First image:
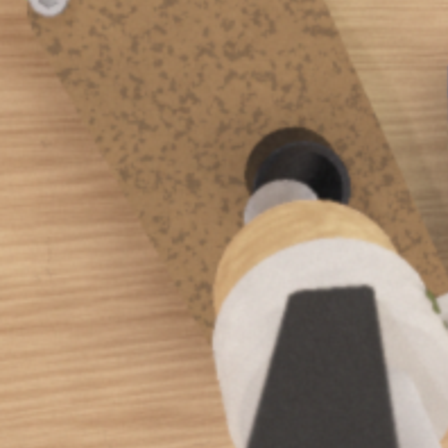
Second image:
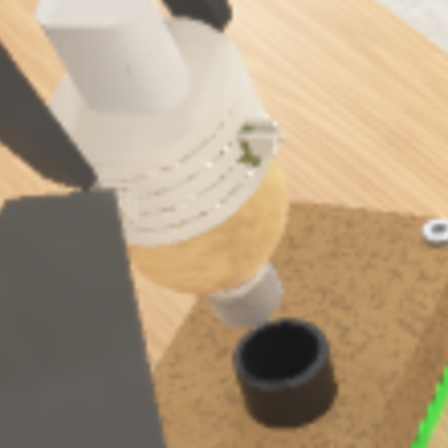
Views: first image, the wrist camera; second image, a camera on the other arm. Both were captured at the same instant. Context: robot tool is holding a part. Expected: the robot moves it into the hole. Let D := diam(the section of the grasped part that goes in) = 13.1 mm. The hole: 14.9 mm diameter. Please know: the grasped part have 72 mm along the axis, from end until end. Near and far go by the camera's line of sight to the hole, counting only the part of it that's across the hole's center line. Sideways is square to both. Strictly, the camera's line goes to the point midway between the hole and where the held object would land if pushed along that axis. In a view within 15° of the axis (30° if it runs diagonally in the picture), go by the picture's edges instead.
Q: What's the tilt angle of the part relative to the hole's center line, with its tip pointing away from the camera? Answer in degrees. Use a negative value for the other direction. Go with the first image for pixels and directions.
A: -11
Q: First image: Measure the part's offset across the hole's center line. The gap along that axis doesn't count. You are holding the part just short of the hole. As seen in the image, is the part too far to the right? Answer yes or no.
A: No
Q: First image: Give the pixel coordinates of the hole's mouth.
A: (302, 191)
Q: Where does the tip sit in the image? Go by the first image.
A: (281, 212)
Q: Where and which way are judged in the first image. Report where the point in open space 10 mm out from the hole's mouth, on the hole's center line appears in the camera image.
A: (311, 207)
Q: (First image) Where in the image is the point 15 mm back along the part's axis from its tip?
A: (297, 257)
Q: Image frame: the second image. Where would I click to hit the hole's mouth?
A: (279, 351)
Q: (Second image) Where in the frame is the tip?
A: (248, 300)
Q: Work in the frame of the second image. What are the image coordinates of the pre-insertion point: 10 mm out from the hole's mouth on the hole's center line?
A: (270, 313)
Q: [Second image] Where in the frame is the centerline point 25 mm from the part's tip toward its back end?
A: (202, 213)
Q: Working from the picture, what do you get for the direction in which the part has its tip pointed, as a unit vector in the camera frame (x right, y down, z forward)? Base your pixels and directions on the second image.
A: [0.38, 0.52, 0.76]
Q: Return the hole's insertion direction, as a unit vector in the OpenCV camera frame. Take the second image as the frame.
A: [0.25, 0.66, 0.71]
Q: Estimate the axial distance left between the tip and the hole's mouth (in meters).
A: 0.0105
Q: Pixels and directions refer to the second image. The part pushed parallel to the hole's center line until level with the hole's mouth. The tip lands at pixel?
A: (258, 340)
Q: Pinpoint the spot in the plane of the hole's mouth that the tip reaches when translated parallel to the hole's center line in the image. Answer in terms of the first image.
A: (273, 195)
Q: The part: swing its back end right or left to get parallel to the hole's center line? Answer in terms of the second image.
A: right
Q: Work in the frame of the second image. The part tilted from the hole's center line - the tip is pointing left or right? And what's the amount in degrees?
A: 9° right
